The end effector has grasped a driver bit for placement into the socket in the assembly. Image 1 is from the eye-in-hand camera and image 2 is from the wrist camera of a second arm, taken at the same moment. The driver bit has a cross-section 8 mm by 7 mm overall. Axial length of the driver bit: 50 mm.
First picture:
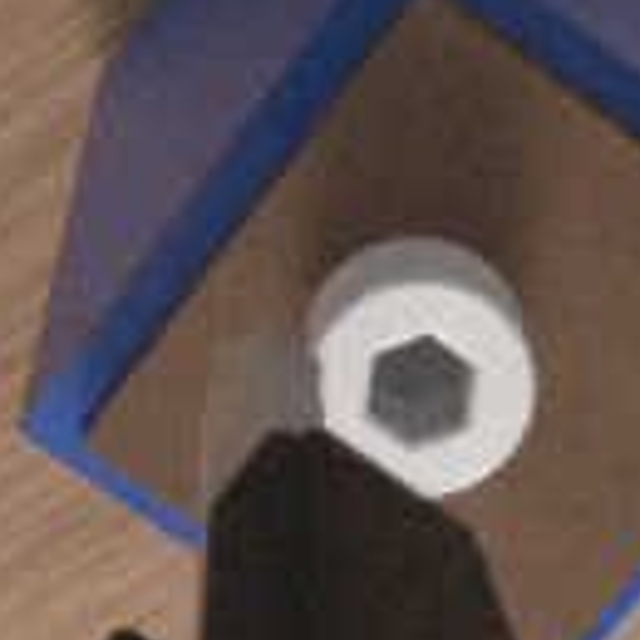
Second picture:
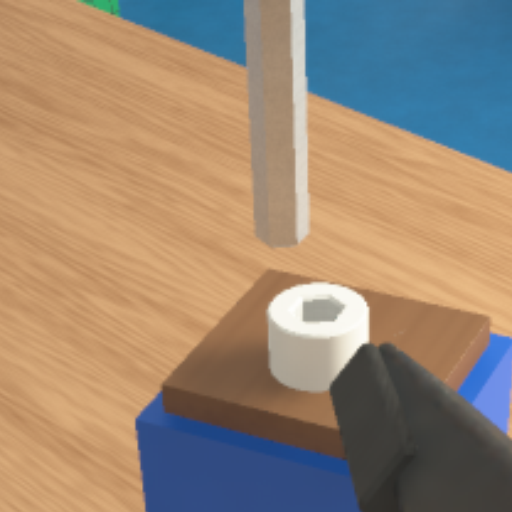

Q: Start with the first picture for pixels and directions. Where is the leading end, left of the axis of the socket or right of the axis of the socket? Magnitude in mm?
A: Left, 10.5 mm

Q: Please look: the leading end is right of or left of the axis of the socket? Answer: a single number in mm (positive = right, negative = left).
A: -10.5

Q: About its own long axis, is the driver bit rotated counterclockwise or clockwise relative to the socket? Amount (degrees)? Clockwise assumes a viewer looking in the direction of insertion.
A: 0 deg

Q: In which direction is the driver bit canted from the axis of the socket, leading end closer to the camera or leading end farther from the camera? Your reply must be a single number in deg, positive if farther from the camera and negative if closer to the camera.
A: 0

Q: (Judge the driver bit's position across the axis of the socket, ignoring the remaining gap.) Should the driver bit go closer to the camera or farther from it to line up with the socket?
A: Farther

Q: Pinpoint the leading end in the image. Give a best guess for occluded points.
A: (263, 381)

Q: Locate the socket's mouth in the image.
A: (420, 390)

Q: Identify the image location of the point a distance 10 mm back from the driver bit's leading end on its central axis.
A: (263, 433)

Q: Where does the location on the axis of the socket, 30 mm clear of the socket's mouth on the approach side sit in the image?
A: (442, 544)

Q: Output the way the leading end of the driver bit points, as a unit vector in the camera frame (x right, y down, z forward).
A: [0.00, -0.38, 0.93]

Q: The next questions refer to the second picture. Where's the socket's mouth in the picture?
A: (317, 308)

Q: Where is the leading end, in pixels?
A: (282, 237)

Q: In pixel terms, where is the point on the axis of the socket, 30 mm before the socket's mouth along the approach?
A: (314, 133)

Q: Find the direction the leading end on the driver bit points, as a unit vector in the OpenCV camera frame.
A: [0.06, 0.74, 0.67]

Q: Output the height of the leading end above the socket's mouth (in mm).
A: 19.9 mm

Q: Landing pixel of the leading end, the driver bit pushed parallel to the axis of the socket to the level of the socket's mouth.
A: (286, 351)

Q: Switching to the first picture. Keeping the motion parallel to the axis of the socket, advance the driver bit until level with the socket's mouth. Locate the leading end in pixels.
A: (264, 292)
